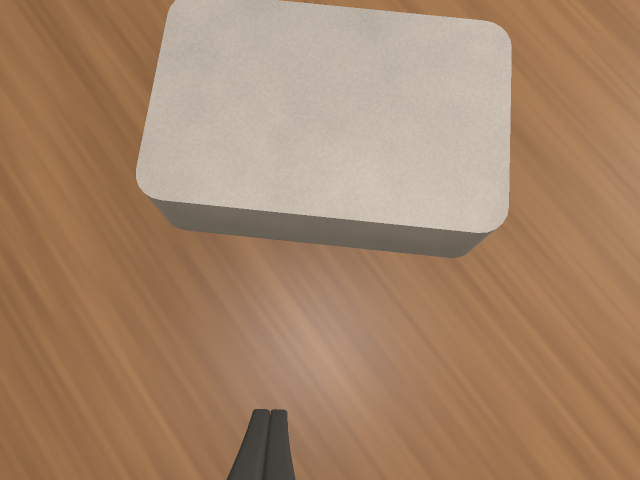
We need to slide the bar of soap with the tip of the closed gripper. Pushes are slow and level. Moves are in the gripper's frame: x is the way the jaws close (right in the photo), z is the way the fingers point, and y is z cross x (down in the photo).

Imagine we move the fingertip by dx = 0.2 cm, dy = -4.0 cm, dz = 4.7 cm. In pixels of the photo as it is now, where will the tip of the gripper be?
(287, 178)

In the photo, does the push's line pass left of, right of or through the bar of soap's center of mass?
Left of it

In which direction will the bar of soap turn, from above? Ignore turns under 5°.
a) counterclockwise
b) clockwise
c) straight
b
